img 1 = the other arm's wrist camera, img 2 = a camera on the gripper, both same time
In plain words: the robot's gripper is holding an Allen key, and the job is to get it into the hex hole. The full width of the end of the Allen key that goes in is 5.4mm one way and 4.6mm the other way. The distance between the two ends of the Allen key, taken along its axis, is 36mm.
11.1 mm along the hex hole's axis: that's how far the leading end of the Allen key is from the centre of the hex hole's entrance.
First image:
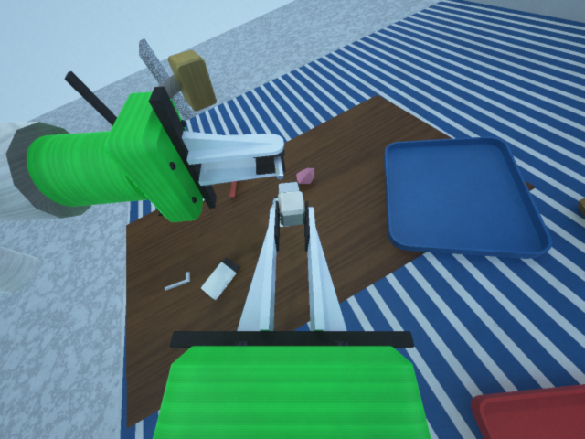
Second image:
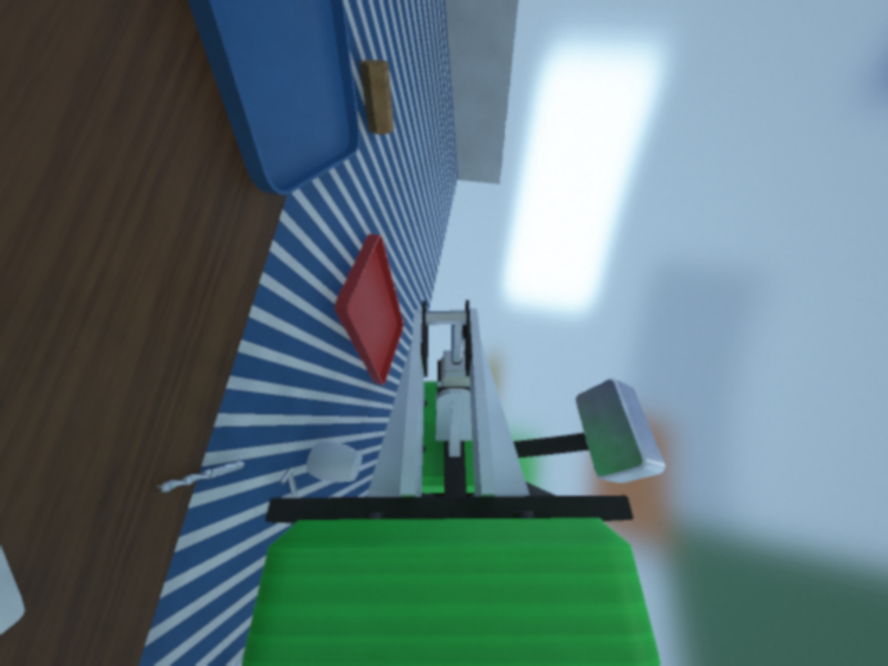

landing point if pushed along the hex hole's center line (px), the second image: (455, 367)
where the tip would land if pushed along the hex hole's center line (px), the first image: (281, 190)
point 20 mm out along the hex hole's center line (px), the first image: (284, 167)

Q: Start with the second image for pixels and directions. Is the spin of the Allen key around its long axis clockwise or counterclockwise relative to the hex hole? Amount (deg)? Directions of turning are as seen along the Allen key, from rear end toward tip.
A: Unclear from this view: probably between 20° clockwise and 10° counterclockwise. I'd look again from closer, or from another side.
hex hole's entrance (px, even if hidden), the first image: (288, 189)
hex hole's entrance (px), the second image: (456, 360)
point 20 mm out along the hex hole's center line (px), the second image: (457, 340)
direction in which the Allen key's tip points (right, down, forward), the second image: [0.01, 0.51, 0.86]
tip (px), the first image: (279, 177)
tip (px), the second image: (456, 357)
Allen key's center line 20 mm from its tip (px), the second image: (457, 336)
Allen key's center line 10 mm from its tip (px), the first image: (278, 166)

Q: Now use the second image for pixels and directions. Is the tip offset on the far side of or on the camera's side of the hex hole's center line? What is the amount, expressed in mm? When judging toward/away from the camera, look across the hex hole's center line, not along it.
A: 4.2 mm to the camera's side

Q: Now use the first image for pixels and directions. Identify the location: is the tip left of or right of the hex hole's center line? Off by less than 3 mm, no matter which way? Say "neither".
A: left

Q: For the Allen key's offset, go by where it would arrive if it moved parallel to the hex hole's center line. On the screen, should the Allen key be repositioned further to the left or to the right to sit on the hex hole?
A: It should be repositioned further to the right.
